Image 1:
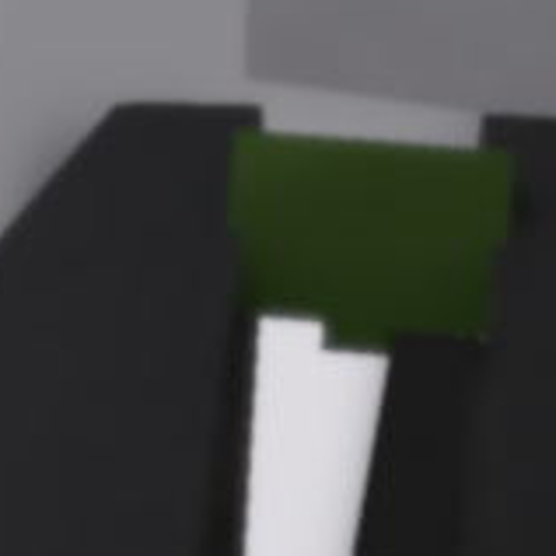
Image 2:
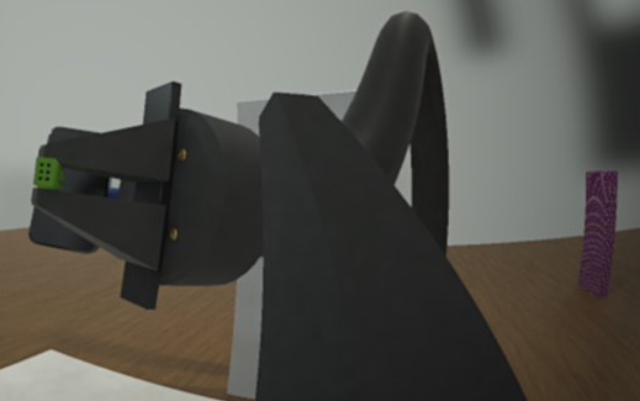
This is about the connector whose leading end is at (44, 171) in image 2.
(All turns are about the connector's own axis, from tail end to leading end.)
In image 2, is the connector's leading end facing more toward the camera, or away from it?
Toward
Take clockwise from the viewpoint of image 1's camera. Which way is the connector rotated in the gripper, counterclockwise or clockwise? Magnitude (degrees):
Clockwise, 2.4 degrees
